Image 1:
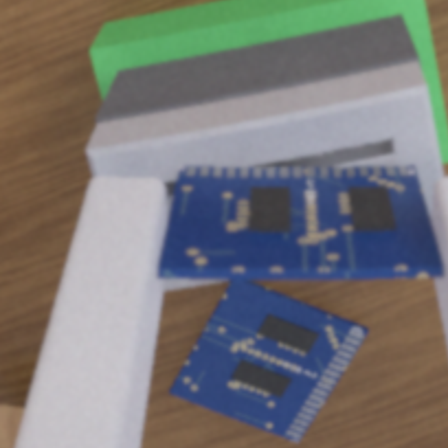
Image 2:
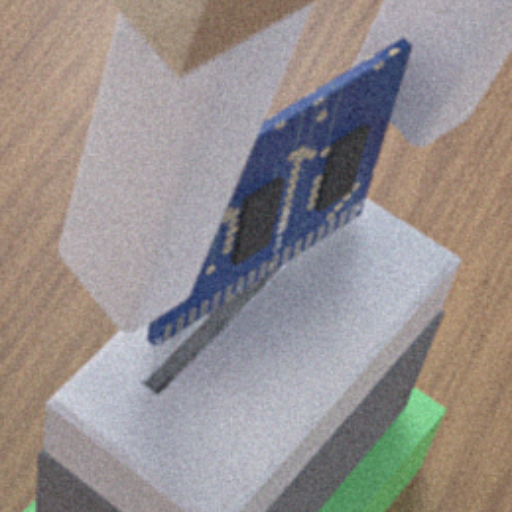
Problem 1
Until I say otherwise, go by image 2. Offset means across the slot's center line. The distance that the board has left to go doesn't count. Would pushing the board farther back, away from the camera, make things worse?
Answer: Yes
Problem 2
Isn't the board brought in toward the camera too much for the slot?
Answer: No
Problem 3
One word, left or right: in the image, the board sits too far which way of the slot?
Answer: right
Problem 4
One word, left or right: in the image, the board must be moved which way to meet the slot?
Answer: left
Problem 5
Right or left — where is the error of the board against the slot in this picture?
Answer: Right
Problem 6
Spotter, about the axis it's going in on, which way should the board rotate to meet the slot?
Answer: Counterclockwise
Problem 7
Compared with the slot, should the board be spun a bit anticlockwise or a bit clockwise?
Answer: anticlockwise
